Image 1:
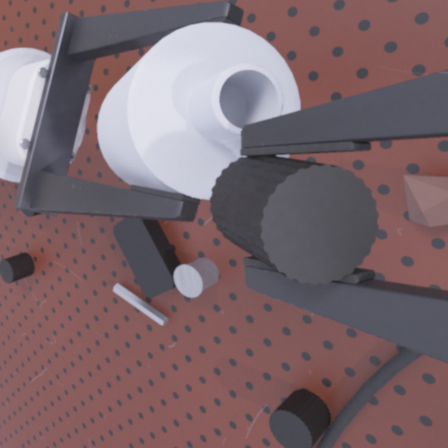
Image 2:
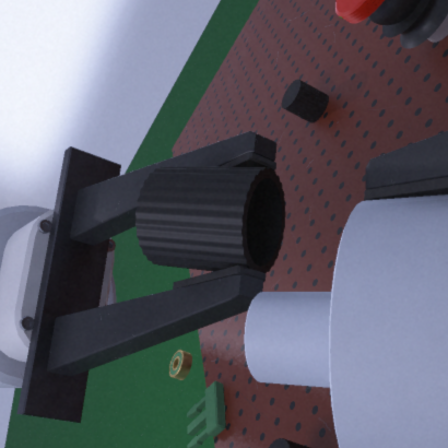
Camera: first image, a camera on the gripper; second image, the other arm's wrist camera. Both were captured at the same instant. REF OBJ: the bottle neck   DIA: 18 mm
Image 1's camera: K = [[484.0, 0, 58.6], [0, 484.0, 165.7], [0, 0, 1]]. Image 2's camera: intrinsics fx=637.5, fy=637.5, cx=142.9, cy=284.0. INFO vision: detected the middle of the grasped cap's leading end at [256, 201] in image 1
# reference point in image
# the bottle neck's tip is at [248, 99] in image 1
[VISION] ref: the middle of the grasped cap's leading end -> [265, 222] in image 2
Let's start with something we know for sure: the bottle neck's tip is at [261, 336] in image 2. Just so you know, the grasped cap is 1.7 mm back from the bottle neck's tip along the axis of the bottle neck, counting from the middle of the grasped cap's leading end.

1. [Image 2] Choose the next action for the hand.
Tilt the grasped cap's tail end 7 degrees down in the image, pivoting on its leading end. Move the grasped cap 23 mm down in the image and 7 mm closer to the camera. Then guide it straight on.
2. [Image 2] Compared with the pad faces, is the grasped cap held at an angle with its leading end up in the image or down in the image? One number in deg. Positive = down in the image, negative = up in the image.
7
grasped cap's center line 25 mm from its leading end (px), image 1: [318, 224]
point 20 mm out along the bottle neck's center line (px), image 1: [294, 84]
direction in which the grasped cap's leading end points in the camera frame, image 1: [-0.06, -0.10, 0.99]
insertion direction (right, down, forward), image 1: [-0.07, 0.02, 1.00]
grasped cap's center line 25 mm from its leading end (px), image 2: [164, 216]
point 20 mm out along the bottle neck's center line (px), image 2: [174, 333]
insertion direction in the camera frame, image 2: [0.85, -0.01, -0.53]
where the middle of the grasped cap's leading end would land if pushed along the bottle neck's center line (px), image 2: [273, 222]
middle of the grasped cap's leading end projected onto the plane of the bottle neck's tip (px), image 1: [253, 200]
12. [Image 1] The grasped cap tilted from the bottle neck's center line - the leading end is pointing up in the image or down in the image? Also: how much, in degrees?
up, 7 degrees
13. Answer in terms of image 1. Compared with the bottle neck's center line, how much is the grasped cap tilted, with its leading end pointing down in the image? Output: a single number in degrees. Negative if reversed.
-7
